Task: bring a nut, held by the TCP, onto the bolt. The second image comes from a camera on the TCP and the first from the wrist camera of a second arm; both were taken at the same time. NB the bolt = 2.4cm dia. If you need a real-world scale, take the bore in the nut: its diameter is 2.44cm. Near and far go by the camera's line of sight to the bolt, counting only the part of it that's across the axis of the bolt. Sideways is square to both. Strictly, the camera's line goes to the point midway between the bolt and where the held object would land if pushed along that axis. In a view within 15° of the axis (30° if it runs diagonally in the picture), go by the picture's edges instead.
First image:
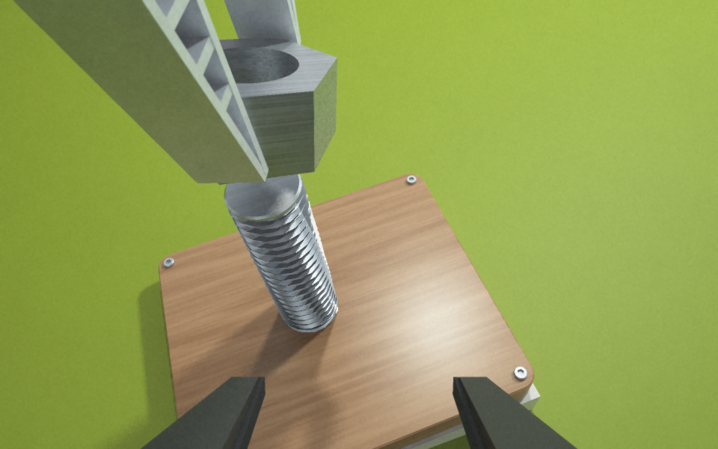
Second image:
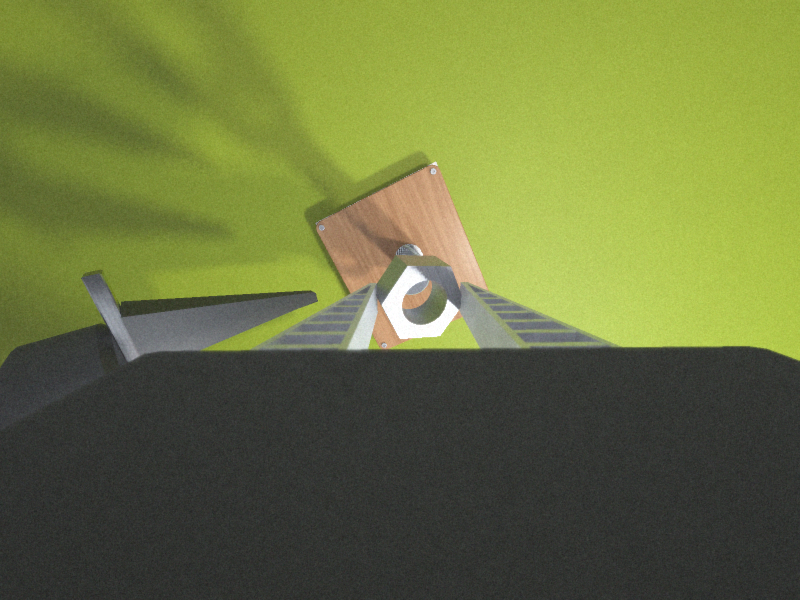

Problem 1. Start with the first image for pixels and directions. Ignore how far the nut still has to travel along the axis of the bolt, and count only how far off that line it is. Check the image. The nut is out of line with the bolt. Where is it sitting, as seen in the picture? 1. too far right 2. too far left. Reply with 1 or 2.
1
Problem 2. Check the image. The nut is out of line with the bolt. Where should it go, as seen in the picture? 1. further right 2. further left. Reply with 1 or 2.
2
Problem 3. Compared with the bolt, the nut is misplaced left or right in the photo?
Right
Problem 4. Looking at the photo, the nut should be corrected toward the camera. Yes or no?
No
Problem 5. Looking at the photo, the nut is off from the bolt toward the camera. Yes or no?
Yes
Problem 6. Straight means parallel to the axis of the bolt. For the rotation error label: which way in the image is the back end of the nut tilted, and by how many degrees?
Right, 14°
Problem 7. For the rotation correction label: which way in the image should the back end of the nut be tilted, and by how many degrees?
Left, 14°
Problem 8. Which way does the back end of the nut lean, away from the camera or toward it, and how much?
Away from the camera, 13 degrees.
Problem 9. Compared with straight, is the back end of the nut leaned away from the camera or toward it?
Away from the camera
